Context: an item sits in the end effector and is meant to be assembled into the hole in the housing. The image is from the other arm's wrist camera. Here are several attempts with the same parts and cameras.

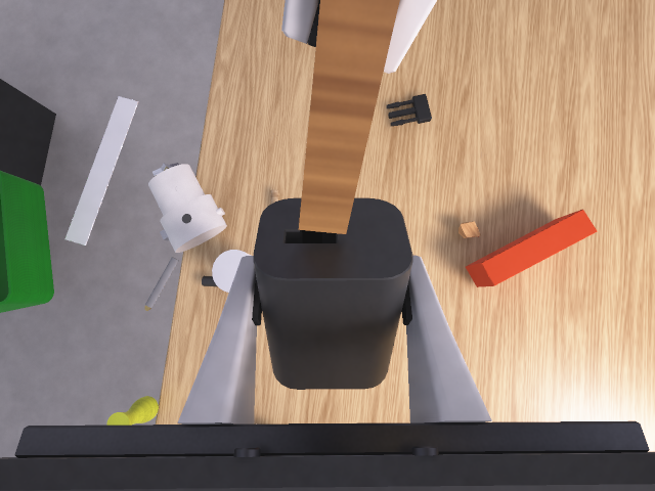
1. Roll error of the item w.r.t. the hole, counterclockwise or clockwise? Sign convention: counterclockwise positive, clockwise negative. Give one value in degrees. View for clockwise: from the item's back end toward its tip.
-1

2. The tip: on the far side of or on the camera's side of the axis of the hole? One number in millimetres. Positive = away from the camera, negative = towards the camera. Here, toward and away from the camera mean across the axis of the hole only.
0

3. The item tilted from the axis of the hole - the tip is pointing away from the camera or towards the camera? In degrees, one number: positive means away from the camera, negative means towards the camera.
5
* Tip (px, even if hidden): (322, 217)
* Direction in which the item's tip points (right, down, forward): [-0.12, 0.67, 0.73]

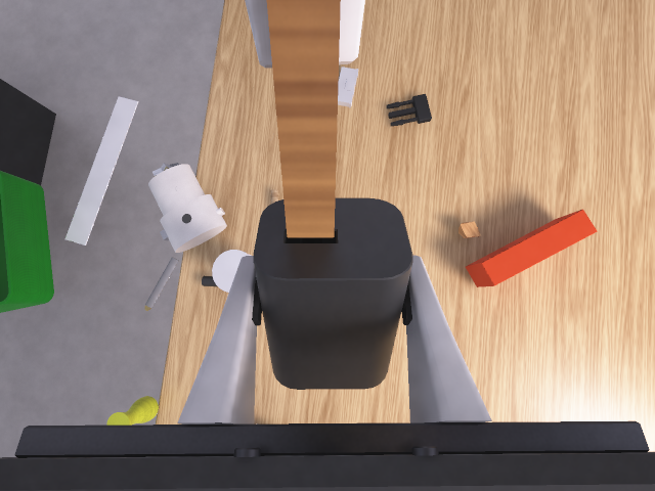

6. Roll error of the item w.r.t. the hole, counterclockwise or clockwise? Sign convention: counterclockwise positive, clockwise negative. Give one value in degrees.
0

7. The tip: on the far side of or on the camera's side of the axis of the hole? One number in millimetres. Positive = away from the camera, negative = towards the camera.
0

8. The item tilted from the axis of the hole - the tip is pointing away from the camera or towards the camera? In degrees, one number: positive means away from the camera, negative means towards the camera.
0
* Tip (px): (311, 224)
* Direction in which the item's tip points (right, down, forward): [-0.01, 0.73, 0.68]

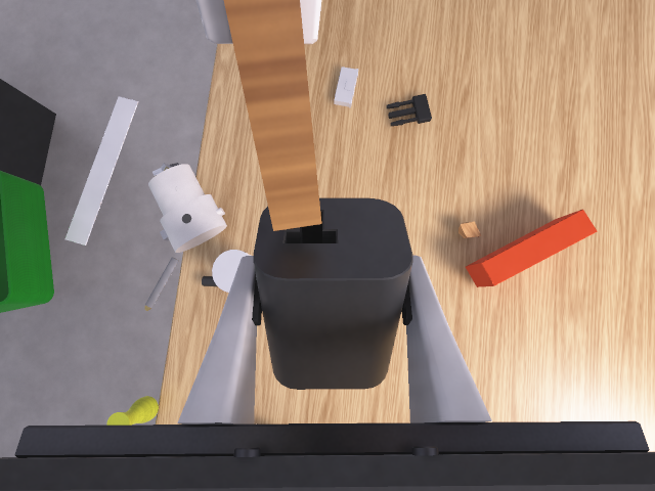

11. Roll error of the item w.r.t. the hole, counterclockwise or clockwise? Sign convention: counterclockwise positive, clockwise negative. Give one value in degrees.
8

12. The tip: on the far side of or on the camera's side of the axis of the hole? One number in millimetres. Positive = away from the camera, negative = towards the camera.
0

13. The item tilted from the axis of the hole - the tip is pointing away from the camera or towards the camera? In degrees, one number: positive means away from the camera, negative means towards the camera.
0
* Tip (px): (295, 214)
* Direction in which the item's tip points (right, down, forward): [0.06, 0.73, 0.69]

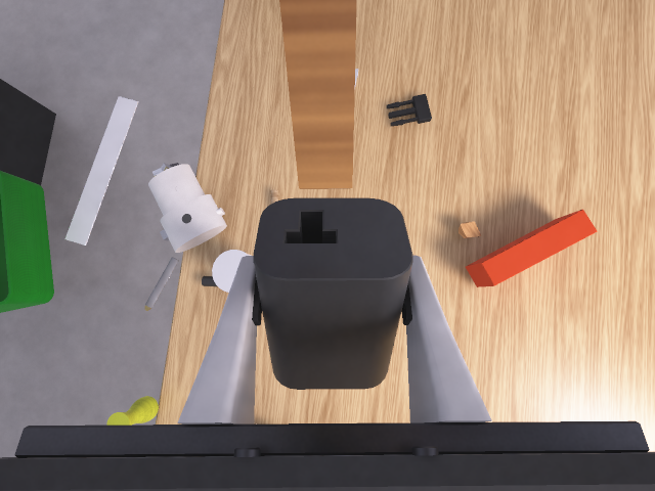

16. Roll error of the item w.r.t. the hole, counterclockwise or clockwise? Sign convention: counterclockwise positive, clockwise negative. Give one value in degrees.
-1

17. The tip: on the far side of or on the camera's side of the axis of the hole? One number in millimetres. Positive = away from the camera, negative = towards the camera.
-1

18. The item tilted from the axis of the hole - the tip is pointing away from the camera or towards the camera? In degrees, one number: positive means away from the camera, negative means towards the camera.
3
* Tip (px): (326, 175)
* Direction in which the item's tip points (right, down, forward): [0.03, 0.70, 0.72]

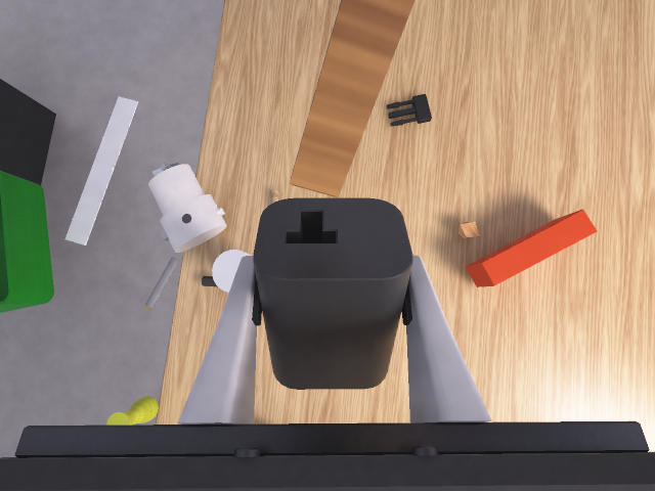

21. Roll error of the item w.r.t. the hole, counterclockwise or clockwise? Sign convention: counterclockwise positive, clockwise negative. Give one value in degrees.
-2

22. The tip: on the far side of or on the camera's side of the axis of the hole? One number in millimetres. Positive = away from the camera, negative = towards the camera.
2

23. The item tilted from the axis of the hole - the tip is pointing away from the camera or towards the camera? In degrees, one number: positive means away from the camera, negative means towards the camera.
-3
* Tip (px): (314, 180)
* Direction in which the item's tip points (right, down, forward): [-0.30, 0.74, 0.60]

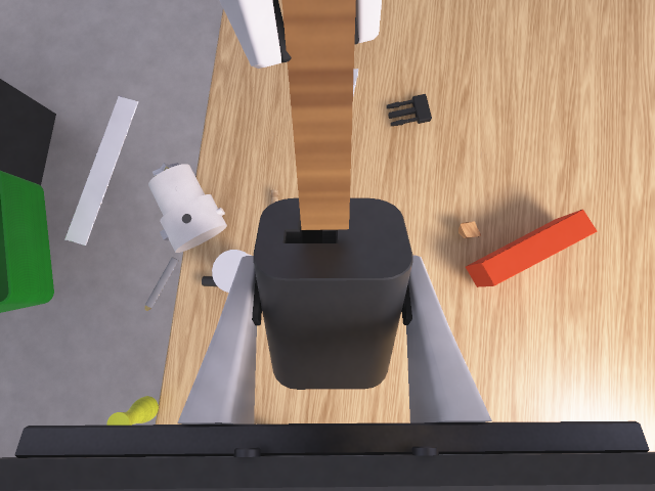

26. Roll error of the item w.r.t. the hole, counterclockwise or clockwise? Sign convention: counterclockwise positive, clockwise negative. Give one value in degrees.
0

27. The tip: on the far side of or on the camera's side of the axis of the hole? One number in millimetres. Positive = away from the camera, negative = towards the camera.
1

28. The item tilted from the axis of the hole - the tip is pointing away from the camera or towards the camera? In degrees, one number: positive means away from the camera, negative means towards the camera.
1
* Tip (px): (325, 216)
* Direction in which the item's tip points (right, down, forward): [0.02, 0.72, 0.69]
